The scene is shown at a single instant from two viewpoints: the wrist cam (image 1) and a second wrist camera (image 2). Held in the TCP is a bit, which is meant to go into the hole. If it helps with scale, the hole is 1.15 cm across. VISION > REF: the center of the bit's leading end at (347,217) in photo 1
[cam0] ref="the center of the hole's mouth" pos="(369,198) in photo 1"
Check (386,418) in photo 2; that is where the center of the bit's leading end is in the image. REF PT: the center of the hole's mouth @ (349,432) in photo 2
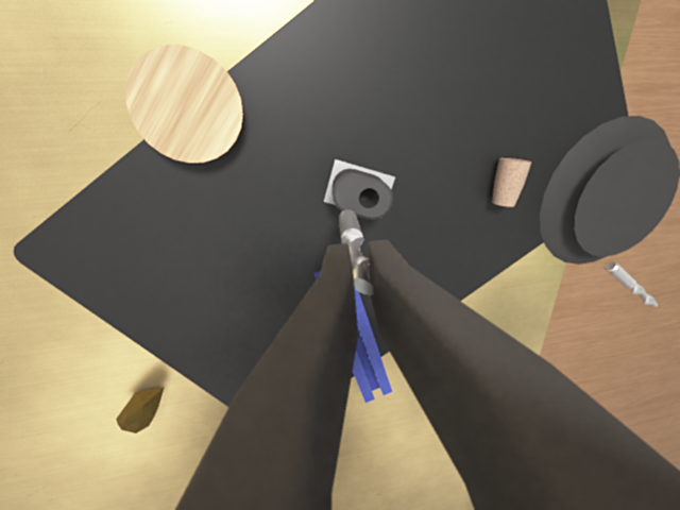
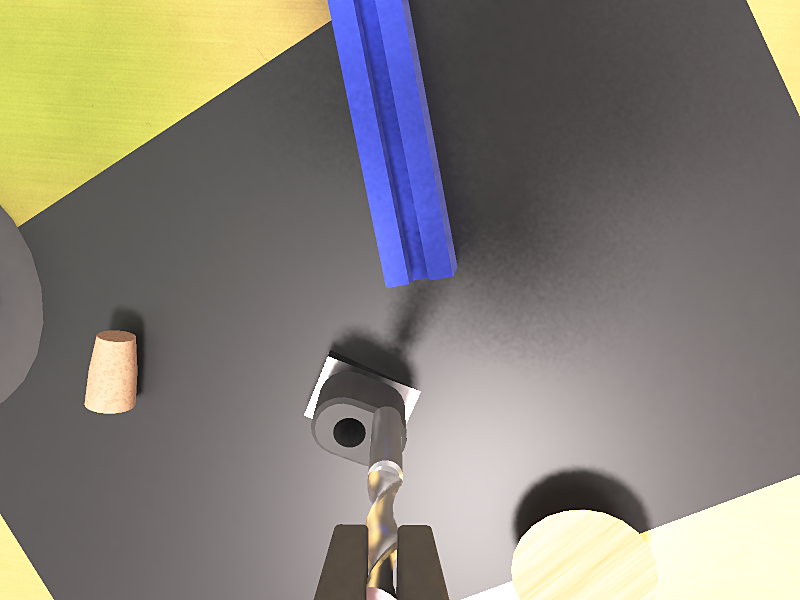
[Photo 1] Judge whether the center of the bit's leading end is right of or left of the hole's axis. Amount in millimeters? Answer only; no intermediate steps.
Left, 12 mm
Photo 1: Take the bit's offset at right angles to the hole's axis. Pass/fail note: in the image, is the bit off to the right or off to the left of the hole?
Off to the left
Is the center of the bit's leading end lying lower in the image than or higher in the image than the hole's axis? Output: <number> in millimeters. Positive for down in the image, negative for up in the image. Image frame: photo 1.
10
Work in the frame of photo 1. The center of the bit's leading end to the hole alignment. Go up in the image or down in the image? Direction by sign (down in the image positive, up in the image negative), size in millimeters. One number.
-10
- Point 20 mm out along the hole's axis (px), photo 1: (373,206)
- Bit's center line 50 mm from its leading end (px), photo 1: (354,249)
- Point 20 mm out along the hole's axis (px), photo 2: (345,462)
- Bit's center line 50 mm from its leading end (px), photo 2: (384,503)
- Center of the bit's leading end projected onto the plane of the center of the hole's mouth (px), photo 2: (386,411)
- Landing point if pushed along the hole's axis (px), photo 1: (347,215)
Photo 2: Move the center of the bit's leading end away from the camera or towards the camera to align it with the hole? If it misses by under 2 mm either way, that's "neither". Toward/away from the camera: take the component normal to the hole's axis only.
Away
